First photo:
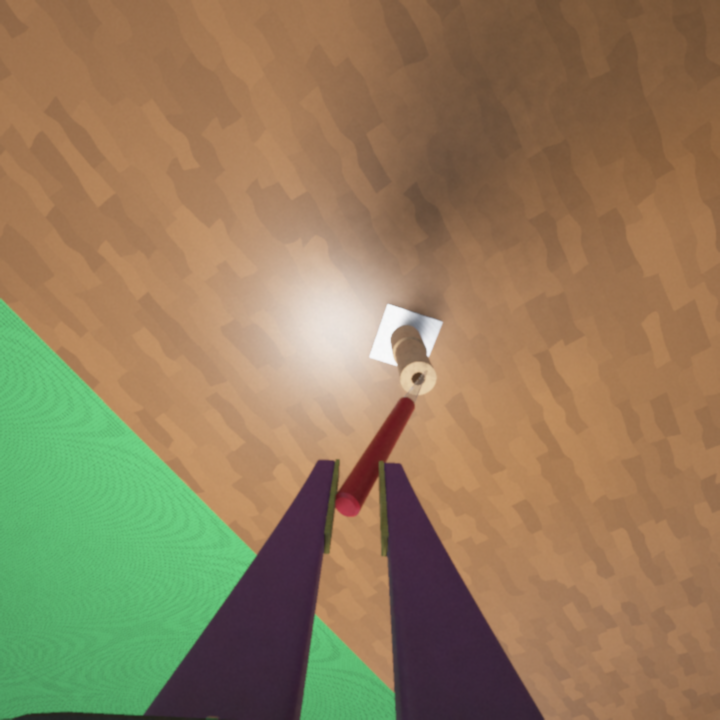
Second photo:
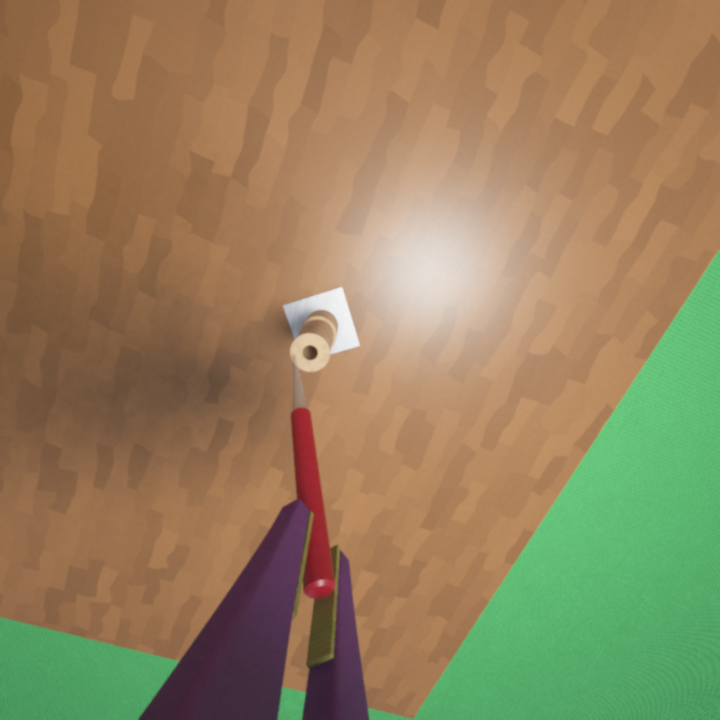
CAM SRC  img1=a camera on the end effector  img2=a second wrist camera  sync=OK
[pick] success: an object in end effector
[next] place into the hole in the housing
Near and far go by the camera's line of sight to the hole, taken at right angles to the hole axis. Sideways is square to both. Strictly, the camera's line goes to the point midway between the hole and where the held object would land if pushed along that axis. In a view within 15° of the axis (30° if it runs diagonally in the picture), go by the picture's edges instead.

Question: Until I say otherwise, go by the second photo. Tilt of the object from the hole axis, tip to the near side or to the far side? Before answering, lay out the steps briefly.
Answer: Tip at (294, 356)
50 mm back along its center line: (300, 415)
If it were straight, that would be at (276, 387)
The difference has a component of 17.7 px to the far side
At about 2.12 px/mm, that's 17.7 / 2.12 = 8.3 mm
Its rear end leans asin(8.3 / 50) = 10° that way, so its tip points to the near side
Answer: Near side

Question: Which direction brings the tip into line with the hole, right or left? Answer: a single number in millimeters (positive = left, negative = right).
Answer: -6.9

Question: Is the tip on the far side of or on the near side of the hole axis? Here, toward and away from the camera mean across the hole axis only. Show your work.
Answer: The second photo: tip at (294, 356), hole at (310, 352)
The first photo: tip at (426, 371), hole at (418, 378)
Let g be the gap along the axis, d the offset away from the second photo's camera, and s the offset to the right in the second photo
s ≈ -6.9 mm
In the second photo it looks 5.4 mm out along the axis: 0.28 g + 0.96 d + 0.06 s = 5.4
In the first photo it looks -2.9 mm out along the axis: 0.41 g - 0.9 d + 0.12 s = -2.9
Solving: g = 5.0 mm, d = 4.6 mm
Answer: Far side

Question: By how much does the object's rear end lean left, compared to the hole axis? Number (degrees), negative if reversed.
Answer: -18

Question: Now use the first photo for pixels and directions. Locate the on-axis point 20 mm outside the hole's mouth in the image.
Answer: (422, 392)

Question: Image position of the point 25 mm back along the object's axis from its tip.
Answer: (417, 386)

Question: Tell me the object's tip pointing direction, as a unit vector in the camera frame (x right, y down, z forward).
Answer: [0.36, -0.31, 0.88]

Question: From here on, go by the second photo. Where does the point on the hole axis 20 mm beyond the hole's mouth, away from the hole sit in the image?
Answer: (305, 362)

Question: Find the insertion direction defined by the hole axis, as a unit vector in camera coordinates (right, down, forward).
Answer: [-0.03, -0.28, 0.96]

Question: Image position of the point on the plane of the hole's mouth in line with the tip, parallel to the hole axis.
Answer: (295, 354)

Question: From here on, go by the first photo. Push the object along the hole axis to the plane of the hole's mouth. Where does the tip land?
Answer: (425, 368)
